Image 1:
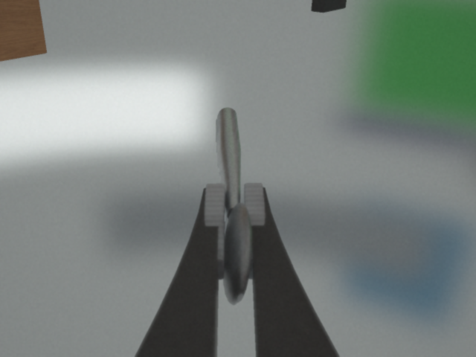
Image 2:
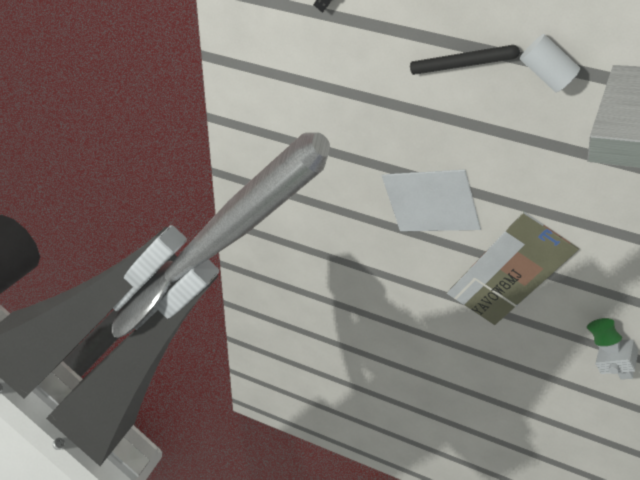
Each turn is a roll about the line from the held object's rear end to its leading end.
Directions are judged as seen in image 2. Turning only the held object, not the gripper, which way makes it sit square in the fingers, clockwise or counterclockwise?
clockwise
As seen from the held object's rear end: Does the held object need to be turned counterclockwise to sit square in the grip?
yes
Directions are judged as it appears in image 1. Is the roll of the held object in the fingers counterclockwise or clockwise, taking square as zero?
clockwise
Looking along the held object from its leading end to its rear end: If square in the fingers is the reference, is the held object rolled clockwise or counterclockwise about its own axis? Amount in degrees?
18° counterclockwise
